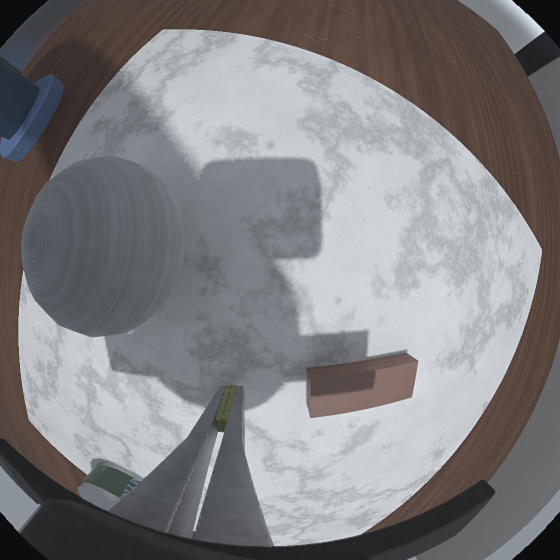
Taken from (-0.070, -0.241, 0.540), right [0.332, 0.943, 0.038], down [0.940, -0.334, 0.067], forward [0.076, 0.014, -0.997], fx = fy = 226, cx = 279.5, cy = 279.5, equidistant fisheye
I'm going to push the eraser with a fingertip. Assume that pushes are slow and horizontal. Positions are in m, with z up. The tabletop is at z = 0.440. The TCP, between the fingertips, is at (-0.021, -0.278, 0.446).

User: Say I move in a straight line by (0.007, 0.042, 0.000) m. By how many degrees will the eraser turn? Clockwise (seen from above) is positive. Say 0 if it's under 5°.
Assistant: 6

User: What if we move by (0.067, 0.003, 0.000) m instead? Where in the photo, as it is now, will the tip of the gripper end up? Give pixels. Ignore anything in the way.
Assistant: (285, 470)

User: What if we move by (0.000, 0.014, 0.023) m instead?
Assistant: (259, 413)
